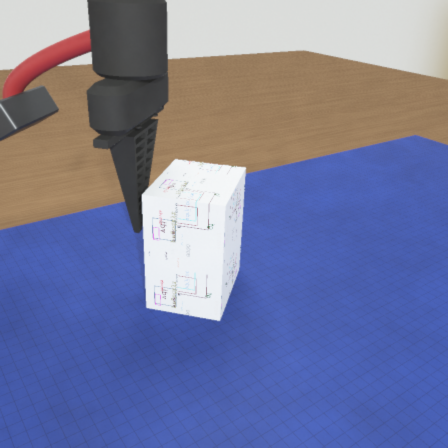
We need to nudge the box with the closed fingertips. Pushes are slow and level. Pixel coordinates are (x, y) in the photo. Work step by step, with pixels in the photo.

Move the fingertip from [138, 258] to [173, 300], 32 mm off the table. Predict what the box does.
Center of mass: [196, 236]
Looking along the push, its line passes 44 mm right of the center of mass.
Pushing on the right turns it counterclockwise.
Answer: It slides, and turns counterclockwise by about 35° (seen from above).
